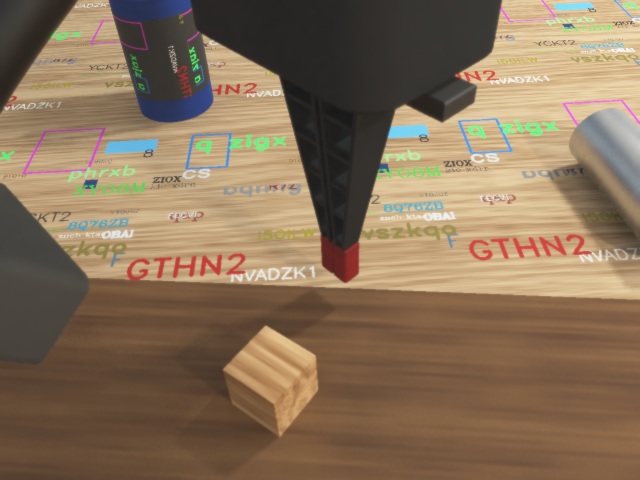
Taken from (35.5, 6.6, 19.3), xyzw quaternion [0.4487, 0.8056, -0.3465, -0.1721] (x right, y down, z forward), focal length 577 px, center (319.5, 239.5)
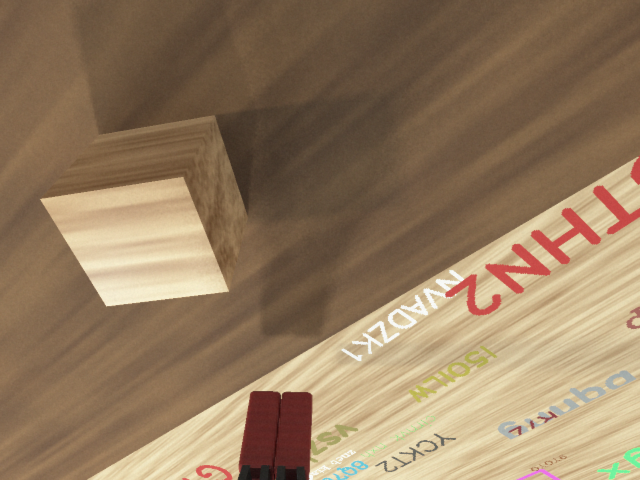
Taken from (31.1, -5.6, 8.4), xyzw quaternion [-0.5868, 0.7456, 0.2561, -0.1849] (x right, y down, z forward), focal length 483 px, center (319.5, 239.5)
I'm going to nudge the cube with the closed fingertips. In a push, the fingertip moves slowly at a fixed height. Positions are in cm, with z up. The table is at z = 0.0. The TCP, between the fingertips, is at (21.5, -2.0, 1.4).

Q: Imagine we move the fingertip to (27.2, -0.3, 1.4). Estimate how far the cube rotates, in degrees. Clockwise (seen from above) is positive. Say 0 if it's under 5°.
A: 38

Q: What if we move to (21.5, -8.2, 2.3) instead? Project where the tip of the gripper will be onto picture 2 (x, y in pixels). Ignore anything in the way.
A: (560, 402)

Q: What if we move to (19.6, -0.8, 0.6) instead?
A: (261, 423)

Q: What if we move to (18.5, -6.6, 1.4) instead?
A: (480, 445)

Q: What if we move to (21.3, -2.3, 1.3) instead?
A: (292, 399)
